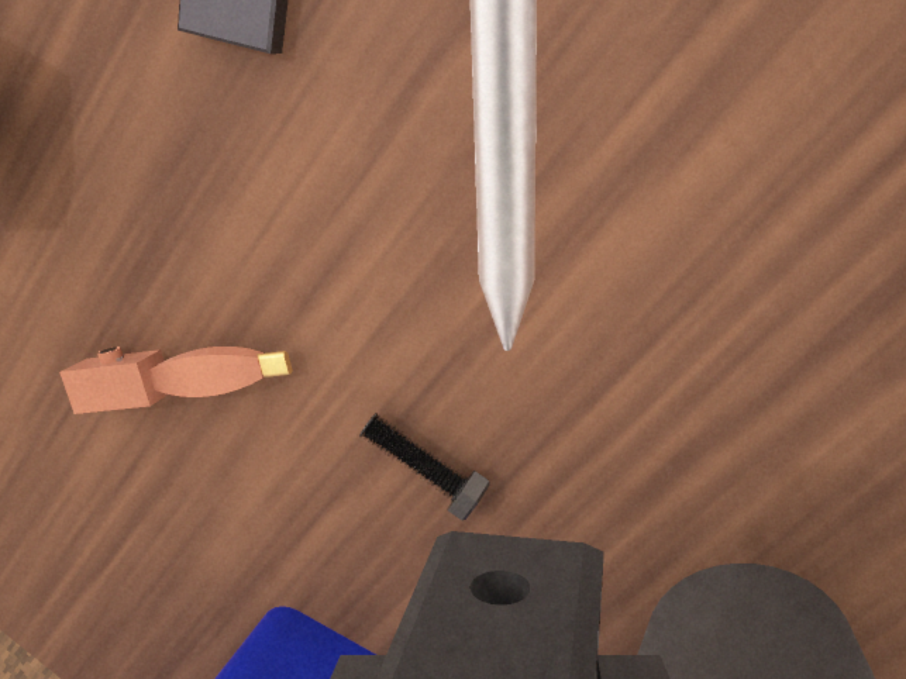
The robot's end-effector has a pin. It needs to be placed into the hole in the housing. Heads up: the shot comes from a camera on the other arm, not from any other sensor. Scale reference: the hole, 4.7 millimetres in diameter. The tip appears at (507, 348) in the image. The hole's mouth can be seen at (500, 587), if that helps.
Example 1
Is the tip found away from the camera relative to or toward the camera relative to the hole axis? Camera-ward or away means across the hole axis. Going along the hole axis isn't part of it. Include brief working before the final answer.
Tip at (507, 348), hole at (500, 587)
Gap along the axis ≈ 20.2 mm
Pushed straight in, it lands at (502, 610)
Its miss has a component of 23.1 px toward the camera
Scale that way ≈ 7.71 px/mm
Offset = 23.1 / 7.71 = 3.0 mm
So: toward
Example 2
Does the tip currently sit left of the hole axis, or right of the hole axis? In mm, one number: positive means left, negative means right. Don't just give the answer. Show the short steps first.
Tip at (507, 348), hole at (500, 587)
Gap along the axis ≈ 20.2 mm
Pushed straight in, it lands at (502, 610)
Its miss has a component of 3.0 px right
Scale that way ≈ 13.31 px/mm
Offset = 3.0 / 13.31 = 0.2 mm
So: -0.2
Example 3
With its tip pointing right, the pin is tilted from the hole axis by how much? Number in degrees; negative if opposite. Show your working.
Tip at (507, 348)
20 mm back along its center line: (503, 36)
If it were straight, that would be at (513, 26)
The difference has a component of 9.1 px left
At about 17.73 px/mm, that's 9.1 / 17.73 = 0.5 mm
Its rear end leans asin(0.5 / 20) = 1° that way, so its tip points right
So: 1
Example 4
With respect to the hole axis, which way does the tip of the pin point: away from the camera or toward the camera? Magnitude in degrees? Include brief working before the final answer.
If it were straight, the pin would be seen about 72° from end-on
It's seen about 57° from end-on
Its rear end leans 72 - 57 = 15° toward the camera, so its tip points away from the camera
So: 15 degrees away
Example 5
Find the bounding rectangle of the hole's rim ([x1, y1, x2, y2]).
[470, 570, 530, 604]
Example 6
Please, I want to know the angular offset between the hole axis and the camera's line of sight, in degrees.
57
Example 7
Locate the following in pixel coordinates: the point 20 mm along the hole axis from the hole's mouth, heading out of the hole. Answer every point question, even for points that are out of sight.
(504, 338)
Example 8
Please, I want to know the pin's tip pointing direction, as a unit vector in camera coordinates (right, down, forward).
[0.01, 0.83, 0.55]
